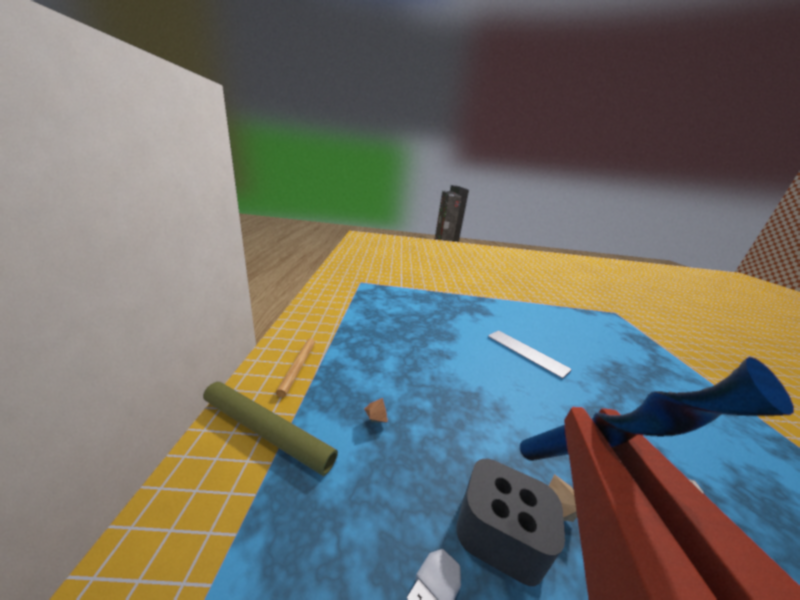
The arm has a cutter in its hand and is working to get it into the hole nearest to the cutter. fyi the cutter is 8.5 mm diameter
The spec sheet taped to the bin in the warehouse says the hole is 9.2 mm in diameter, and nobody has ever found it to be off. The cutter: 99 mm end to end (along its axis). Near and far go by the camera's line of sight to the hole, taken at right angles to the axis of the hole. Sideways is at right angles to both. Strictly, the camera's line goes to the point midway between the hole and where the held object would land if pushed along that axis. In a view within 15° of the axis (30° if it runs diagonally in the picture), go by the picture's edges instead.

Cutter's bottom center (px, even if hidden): (528, 449)
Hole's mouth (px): (500, 508)
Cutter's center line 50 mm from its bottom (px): (589, 433)
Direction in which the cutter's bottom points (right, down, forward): [0.03, 0.54, 0.84]
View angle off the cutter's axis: 21°
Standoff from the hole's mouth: 44.8 mm
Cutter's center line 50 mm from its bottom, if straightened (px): (570, 356)
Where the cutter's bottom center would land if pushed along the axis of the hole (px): (502, 510)

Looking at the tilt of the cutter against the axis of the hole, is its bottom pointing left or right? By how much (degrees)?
Left, 14°

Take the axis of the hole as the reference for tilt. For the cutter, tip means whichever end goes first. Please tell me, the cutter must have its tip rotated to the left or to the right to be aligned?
To the right.

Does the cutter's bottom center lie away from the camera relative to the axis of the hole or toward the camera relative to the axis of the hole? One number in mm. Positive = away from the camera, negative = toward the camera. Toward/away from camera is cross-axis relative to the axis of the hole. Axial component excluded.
-0.2

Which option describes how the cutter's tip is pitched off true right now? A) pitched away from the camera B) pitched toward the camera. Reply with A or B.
A

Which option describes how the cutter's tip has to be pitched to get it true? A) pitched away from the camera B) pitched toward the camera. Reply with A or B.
B
